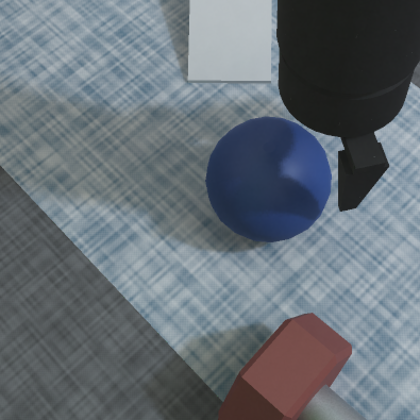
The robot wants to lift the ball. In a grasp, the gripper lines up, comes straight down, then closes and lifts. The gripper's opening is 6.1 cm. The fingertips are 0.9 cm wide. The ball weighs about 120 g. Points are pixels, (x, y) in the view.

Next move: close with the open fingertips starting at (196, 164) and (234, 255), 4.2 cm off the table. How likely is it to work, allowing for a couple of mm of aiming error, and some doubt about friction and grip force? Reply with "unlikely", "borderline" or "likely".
unlikely
